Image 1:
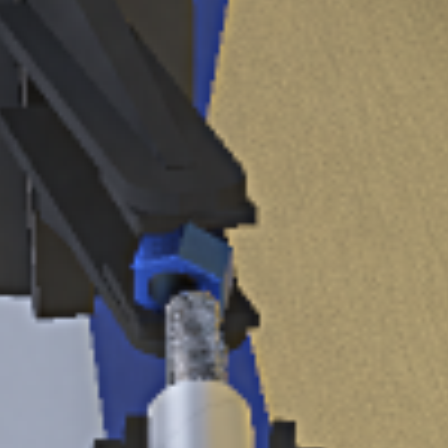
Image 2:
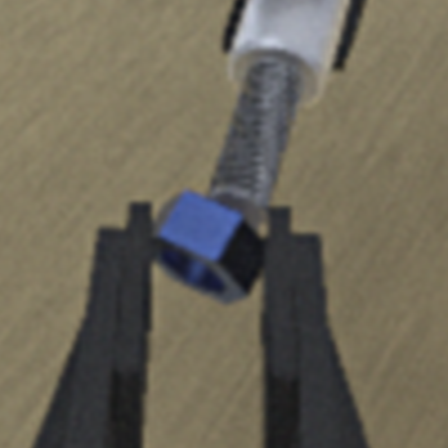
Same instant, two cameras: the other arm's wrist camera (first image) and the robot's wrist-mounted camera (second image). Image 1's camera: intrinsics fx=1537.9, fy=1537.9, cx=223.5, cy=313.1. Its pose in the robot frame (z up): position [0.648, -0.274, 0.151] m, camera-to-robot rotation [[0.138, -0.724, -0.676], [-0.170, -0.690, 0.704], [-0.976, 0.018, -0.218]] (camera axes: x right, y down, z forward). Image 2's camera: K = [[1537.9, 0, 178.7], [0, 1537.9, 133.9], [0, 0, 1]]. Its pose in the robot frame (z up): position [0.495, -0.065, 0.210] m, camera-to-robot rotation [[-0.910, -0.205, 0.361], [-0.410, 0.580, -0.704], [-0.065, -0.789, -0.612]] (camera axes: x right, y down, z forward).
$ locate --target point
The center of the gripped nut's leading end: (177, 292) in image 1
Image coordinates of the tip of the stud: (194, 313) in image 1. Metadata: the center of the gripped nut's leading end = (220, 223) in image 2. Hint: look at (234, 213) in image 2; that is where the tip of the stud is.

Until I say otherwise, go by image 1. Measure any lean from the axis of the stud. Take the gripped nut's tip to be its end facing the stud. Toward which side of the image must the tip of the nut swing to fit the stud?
Right
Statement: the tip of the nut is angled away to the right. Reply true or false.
false
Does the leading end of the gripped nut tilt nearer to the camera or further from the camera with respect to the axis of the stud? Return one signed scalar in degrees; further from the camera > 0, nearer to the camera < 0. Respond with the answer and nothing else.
15
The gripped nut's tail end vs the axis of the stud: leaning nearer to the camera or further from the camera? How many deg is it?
15 deg nearer
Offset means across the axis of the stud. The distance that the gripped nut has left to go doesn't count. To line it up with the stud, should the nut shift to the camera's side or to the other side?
the other side
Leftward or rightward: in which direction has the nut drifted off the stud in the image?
Leftward
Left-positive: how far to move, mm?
-2 mm
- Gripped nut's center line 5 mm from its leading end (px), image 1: (188, 258)
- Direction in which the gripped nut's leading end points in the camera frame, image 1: [-0.22, 0.74, -0.63]
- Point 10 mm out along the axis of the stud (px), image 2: (208, 300)
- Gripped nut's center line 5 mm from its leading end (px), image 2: (193, 270)
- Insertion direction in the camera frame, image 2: [0.25, -0.72, 0.65]
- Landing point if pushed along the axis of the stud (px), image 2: (227, 200)
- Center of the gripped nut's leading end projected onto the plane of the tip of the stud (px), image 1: (178, 307)
